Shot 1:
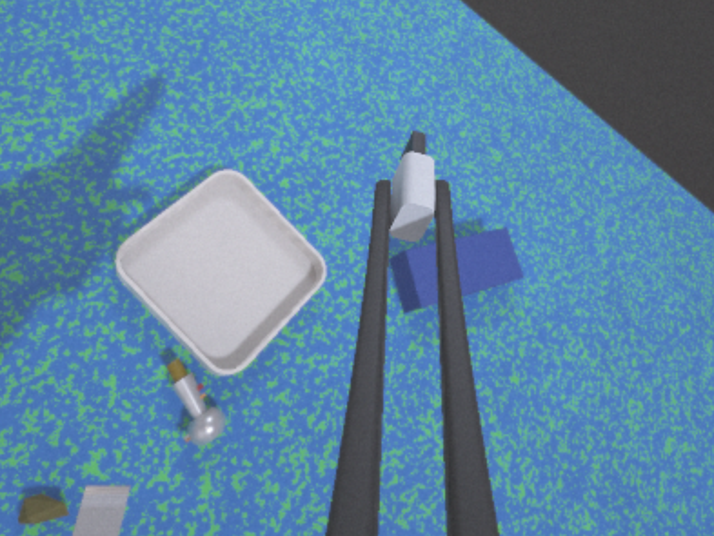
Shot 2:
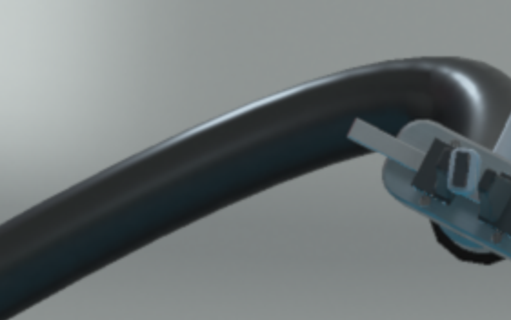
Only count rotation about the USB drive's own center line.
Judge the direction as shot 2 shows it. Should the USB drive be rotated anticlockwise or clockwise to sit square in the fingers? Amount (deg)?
clockwise, 19.8°
